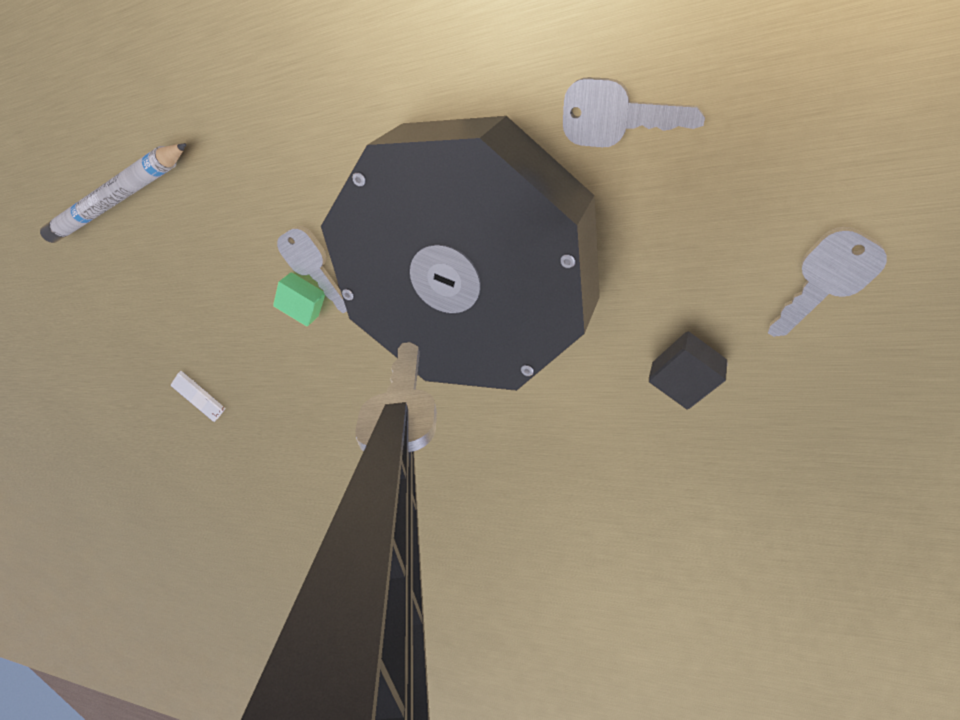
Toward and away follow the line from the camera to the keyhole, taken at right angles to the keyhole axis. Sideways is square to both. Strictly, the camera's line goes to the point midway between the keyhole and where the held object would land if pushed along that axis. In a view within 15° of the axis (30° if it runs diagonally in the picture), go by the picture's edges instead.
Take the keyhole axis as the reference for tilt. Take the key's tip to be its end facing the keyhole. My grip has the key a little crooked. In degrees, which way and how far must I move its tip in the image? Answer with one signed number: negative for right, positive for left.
-18°
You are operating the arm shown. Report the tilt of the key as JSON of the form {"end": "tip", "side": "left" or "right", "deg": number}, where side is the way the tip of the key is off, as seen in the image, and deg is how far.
{"end": "tip", "side": "left", "deg": 18}
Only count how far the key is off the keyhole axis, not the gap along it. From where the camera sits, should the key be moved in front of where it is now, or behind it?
behind
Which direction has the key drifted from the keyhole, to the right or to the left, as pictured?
It has drifted to the right.
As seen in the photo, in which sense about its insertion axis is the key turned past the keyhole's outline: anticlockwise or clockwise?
anticlockwise
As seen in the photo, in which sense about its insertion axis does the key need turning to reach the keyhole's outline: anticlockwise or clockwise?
clockwise
